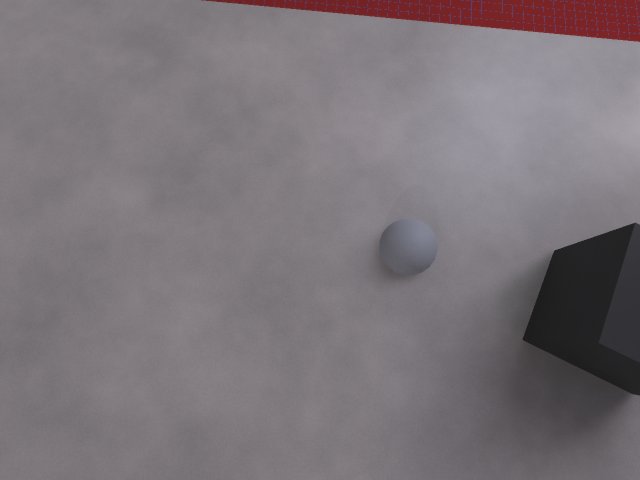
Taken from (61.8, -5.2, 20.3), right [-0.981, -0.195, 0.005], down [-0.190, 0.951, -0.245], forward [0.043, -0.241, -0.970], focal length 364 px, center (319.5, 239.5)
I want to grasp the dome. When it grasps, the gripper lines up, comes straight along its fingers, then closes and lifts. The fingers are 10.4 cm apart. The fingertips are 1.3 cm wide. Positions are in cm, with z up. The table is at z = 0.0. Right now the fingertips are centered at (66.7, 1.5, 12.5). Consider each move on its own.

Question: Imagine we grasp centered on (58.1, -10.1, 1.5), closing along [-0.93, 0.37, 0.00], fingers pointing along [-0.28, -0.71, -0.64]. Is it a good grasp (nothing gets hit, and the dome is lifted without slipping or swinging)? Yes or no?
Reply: No

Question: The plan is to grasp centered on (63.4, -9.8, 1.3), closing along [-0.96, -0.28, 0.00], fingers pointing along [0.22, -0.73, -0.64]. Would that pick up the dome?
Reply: No

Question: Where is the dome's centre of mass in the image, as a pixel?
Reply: (410, 244)
